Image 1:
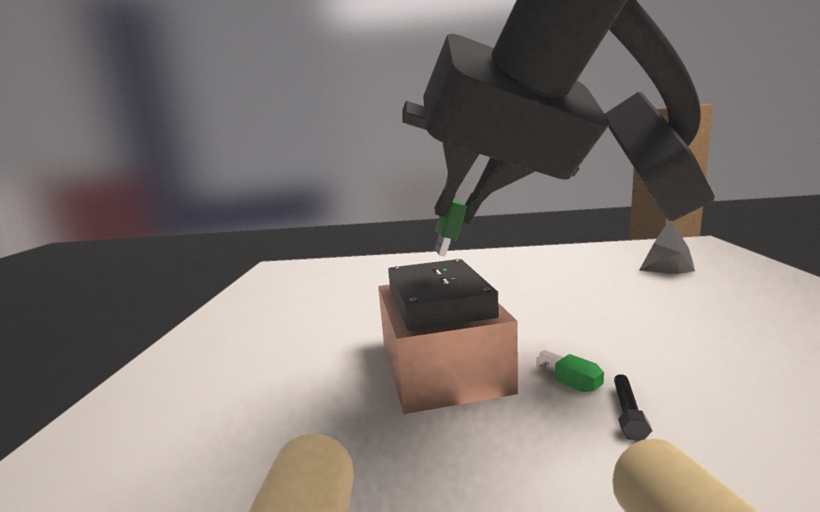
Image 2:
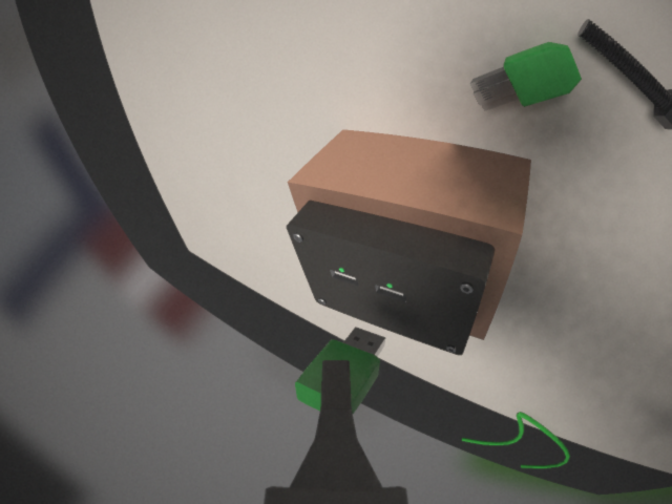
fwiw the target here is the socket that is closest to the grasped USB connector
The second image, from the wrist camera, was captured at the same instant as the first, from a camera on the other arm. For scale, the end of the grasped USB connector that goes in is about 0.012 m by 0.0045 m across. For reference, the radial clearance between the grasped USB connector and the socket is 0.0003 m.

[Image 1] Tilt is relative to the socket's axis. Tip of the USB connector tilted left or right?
Left
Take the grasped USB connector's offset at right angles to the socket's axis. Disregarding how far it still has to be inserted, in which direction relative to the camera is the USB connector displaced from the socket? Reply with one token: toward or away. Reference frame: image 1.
toward
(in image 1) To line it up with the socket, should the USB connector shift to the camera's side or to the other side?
the other side
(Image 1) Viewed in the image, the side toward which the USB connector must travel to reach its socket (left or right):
Right
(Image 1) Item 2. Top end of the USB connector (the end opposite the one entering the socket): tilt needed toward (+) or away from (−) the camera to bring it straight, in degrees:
3°
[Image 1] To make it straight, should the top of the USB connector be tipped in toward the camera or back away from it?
It should be tipped 3 degrees in toward the camera.
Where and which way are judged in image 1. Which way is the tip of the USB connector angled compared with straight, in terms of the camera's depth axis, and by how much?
Toward the camera, 3°
